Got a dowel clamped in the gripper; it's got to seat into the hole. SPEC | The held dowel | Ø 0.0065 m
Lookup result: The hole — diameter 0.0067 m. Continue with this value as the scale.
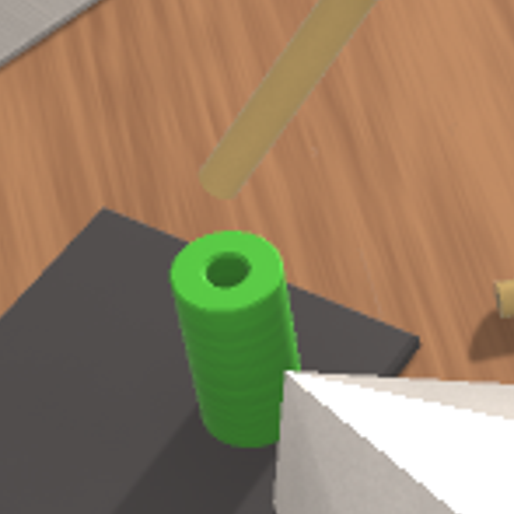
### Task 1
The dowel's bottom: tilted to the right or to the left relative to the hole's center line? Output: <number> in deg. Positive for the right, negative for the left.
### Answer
-34
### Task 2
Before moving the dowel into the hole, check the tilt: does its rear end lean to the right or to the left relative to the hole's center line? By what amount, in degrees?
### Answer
34 degrees right
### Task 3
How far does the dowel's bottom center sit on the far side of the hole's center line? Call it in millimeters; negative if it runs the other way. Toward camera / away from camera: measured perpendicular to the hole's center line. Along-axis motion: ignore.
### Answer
-0.4
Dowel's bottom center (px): (218, 182)
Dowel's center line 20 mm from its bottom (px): (280, 95)
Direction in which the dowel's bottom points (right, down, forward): [-0.57, 0.51, 0.65]
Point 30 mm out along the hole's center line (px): (197, 126)
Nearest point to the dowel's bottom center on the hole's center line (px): (208, 182)
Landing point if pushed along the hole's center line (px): (235, 270)
